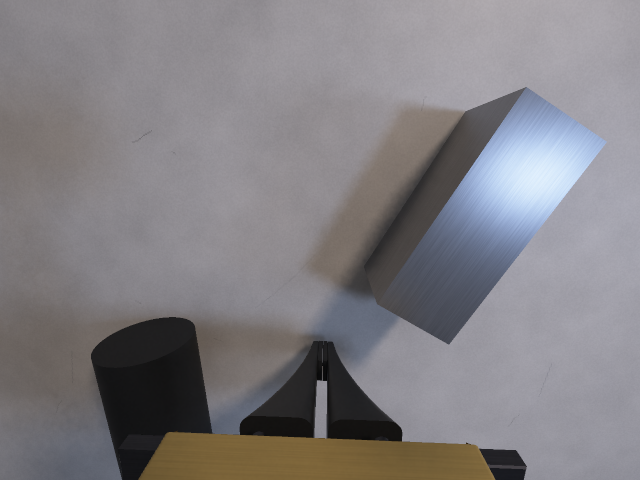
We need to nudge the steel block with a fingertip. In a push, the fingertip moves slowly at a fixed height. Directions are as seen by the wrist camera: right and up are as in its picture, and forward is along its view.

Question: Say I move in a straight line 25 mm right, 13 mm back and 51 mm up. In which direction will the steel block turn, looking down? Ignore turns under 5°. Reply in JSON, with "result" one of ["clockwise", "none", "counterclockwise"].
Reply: {"result": "clockwise"}

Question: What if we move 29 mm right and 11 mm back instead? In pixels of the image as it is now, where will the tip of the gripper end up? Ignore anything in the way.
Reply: (386, 358)

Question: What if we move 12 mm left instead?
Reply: (298, 350)

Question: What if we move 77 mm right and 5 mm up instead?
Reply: (478, 339)

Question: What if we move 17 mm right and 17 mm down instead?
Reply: (357, 385)
